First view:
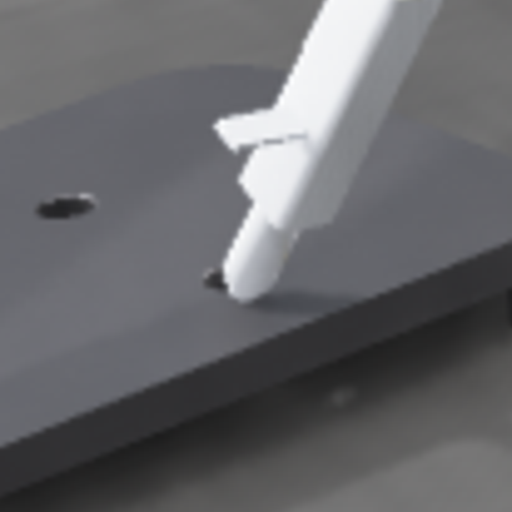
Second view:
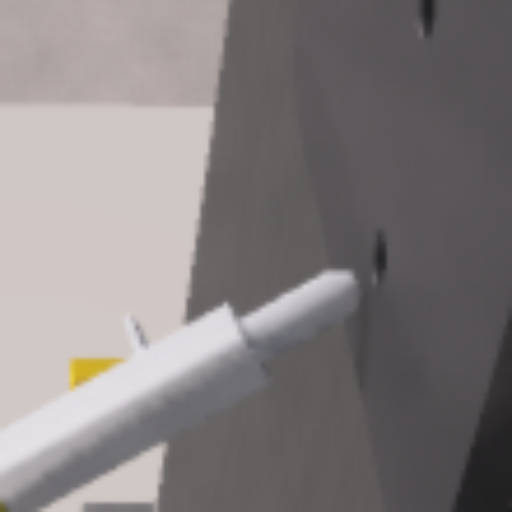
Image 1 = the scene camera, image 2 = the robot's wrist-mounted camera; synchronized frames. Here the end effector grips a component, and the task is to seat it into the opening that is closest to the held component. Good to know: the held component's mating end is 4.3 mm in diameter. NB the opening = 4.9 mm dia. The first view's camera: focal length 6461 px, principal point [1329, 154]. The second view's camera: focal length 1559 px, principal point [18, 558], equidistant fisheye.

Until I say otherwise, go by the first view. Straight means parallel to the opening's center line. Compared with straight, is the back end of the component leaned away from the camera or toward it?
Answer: Toward the camera
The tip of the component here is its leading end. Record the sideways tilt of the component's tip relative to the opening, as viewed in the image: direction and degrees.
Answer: Left, 25°
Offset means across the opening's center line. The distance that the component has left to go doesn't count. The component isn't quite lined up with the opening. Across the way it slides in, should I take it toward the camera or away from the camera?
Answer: away
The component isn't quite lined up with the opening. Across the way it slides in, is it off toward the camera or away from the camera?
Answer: toward
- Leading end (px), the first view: [241, 290]
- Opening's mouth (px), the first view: [232, 276]
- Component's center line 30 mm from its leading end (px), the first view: [371, 26]
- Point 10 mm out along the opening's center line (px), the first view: [217, 164]
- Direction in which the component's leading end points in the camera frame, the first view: [-0.44, 0.70, 0.56]
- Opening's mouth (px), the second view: [378, 258]
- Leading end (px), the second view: [357, 283]
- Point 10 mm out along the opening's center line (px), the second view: [260, 254]
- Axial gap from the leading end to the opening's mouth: 0.8 mm
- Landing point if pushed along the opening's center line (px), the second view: [365, 284]
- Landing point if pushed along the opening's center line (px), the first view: [242, 299]
